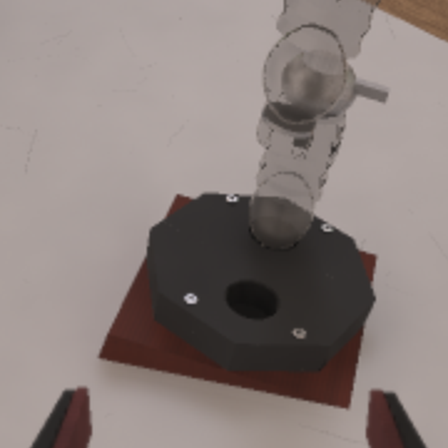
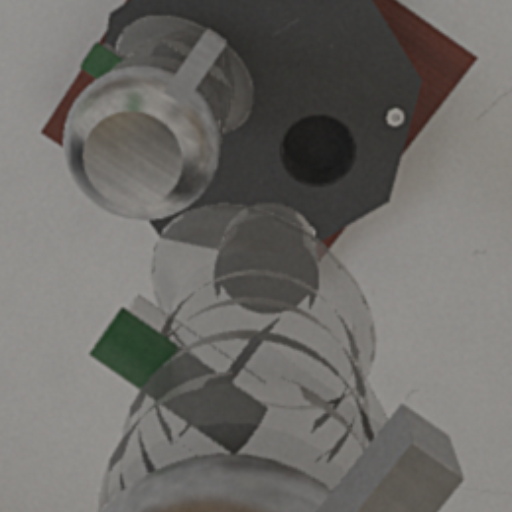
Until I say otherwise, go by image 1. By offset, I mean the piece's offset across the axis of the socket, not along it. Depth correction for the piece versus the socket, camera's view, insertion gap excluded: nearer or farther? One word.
nearer

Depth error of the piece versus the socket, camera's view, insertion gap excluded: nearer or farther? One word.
farther

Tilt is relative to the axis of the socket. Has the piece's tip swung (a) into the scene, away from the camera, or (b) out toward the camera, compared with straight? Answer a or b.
b

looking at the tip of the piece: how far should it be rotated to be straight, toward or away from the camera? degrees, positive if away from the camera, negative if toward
+4°

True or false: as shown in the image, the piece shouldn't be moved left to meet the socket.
True

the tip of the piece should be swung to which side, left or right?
right

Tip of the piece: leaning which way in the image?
Left

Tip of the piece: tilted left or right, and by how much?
Left by 4°
